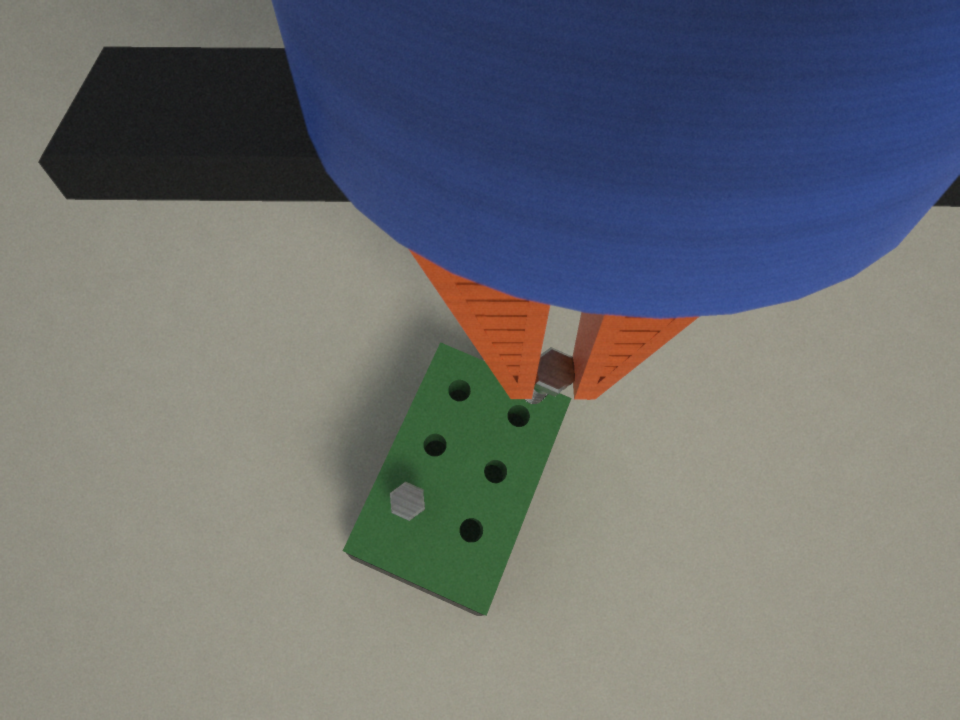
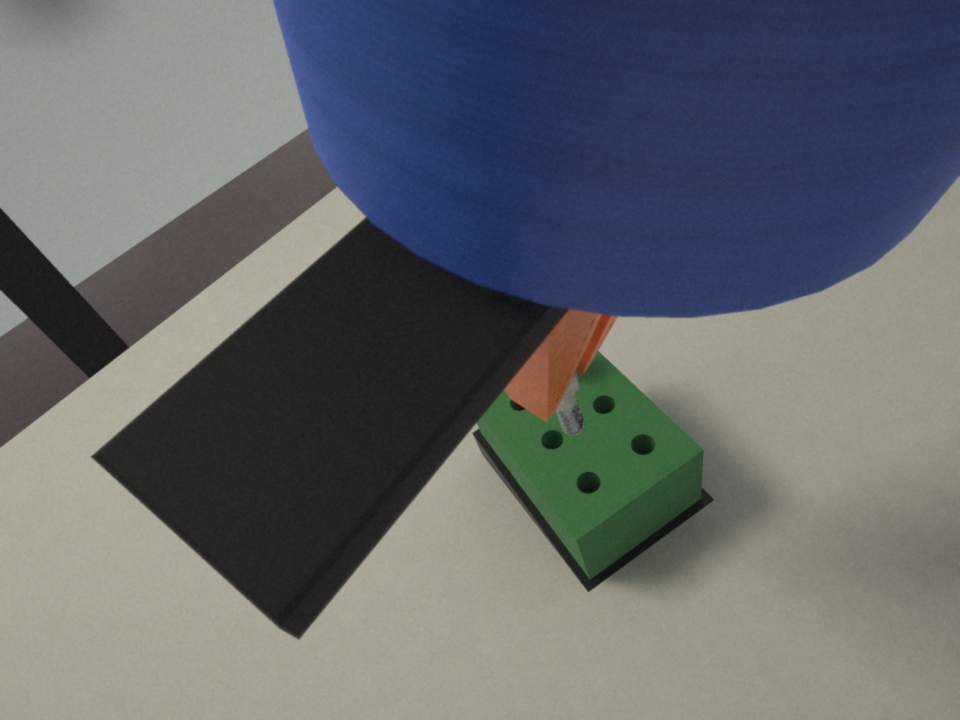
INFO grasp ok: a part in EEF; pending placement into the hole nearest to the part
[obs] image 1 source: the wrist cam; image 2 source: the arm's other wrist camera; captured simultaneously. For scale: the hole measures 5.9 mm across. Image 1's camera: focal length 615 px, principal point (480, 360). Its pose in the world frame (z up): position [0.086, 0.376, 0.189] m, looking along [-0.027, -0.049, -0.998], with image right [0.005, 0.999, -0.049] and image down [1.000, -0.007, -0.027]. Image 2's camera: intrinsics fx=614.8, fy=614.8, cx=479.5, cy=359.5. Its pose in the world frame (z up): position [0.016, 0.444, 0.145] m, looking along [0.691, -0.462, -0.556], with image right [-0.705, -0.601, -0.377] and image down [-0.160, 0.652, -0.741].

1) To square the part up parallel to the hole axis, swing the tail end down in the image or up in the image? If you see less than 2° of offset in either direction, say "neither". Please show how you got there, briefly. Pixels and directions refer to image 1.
Tip at (533, 393)
20 mm back along its center line: (554, 369)
If it were straight, that would be at (548, 369)
The difference has a component of 0.0 px up in the image
At about 5.18 px/mm, that's 0.0 / 5.18 = 0.0 mm
Its tail end leans asin(0.0 / 20) = 0° that way
Final answer: neither
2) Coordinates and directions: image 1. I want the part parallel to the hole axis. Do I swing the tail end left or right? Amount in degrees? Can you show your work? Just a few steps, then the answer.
Tip at (533, 393)
20 mm back along its center line: (554, 369)
If it were straight, that would be at (548, 369)
The difference has a component of 6.3 px right
At about 5.32 px/mm, that's 6.3 / 5.32 = 1.2 mm
Its tail end leans asin(1.2 / 20) = 3° that way, so its tip points left
Final answer: Left, 3°
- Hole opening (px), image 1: (518, 415)
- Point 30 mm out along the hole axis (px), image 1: (535, 389)
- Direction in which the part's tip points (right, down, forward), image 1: [-0.12, 0.27, 0.96]
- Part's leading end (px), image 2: (573, 425)
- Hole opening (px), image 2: (588, 482)
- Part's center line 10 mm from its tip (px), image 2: (564, 401)
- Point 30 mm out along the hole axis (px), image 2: (571, 416)
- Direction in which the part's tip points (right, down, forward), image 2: [0.29, 0.56, 0.78]
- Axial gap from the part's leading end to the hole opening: 26.7 mm
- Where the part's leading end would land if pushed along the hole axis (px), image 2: (588, 482)
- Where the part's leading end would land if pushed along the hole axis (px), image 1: (518, 416)
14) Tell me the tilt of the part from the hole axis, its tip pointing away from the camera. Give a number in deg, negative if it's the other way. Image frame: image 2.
2
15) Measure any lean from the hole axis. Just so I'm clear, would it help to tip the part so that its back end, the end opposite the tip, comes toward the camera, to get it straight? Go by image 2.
No
